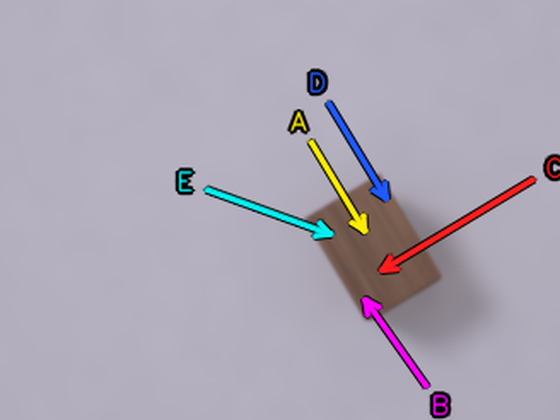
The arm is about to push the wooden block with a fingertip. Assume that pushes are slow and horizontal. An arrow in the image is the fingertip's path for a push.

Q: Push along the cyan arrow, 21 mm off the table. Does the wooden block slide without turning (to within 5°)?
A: Yes.
